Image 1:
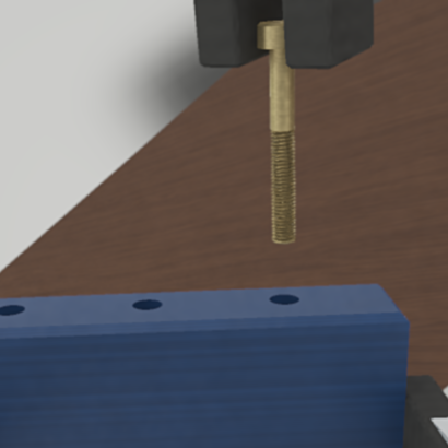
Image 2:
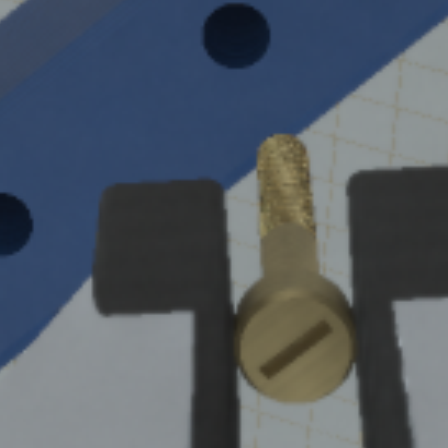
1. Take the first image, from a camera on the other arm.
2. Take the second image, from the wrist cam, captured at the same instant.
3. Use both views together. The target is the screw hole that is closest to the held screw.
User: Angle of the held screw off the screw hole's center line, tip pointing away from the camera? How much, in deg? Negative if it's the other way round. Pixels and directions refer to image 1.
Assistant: +2
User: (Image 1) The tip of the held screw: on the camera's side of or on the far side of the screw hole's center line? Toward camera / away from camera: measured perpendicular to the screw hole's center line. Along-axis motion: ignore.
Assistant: camera's side
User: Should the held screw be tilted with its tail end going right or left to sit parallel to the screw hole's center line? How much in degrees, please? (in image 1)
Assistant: 1° right
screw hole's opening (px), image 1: [284, 299]
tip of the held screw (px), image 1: [284, 240]
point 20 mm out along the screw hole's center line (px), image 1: [285, 155]
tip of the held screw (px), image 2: [282, 157]
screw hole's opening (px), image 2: [236, 35]
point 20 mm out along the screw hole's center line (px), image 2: [235, 128]
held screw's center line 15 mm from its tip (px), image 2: [289, 254]
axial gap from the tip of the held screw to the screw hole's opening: 0.010 m
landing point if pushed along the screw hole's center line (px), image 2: [279, 109]
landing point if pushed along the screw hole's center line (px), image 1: [283, 313]
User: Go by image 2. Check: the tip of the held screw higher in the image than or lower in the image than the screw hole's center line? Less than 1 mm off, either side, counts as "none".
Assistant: lower
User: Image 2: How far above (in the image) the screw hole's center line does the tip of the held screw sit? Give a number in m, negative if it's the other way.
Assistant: -0.005
